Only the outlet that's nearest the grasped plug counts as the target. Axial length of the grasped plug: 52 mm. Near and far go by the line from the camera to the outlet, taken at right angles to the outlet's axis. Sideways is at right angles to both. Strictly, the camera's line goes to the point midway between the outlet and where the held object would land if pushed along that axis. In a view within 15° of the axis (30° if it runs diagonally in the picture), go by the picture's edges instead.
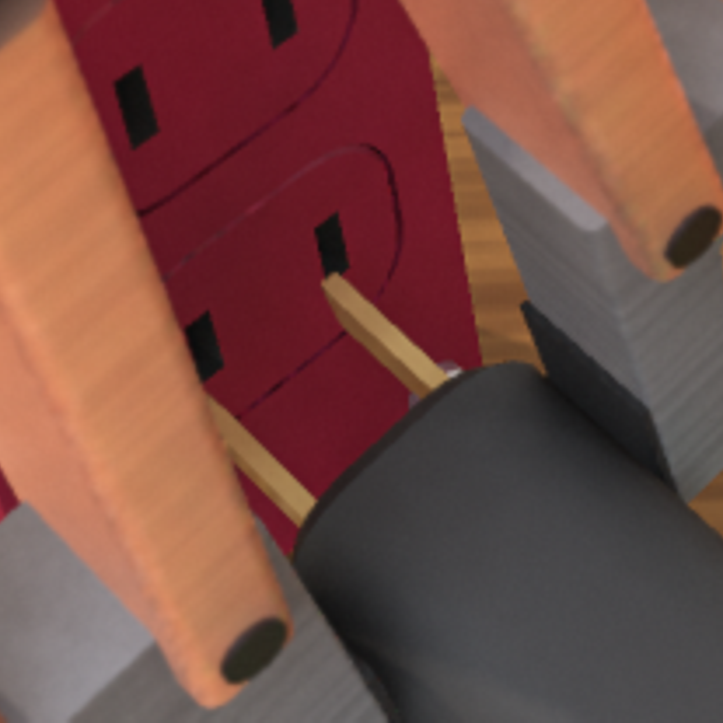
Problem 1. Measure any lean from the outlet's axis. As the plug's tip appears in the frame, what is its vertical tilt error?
Tip tilted up
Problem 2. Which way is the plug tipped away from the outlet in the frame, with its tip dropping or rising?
rising
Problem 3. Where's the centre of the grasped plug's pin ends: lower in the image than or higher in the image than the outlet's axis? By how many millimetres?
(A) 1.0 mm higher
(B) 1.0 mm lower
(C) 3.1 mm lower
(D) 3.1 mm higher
C
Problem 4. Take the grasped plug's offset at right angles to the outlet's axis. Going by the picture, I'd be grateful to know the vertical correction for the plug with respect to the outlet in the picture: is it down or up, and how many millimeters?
Up, 3.1 mm
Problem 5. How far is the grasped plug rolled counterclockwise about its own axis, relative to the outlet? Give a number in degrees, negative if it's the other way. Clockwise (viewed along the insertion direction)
10
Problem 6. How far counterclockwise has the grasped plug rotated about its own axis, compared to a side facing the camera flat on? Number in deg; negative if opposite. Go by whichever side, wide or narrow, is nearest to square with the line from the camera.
-8
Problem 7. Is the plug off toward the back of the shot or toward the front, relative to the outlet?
Toward the front
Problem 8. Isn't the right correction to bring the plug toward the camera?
No
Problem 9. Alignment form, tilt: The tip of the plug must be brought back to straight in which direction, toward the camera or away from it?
The tip must be brought back 3° away from the camera.
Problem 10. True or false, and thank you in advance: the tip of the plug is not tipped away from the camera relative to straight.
True
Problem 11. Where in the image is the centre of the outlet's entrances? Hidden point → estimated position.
[269, 297]
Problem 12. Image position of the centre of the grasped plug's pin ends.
[270, 353]
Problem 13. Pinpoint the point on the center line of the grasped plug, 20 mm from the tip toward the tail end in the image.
[447, 523]
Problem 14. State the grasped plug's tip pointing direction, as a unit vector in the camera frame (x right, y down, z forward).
[-0.71, -0.53, 0.46]
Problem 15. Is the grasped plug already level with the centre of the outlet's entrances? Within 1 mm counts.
No
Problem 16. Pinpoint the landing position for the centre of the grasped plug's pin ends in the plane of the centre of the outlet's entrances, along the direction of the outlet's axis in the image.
[215, 306]
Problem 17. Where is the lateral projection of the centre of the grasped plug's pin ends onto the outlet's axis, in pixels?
[324, 343]
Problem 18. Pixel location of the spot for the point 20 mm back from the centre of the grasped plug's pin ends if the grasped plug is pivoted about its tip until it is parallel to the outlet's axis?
[452, 506]
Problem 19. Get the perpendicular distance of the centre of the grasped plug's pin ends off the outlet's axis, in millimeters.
5.6 mm
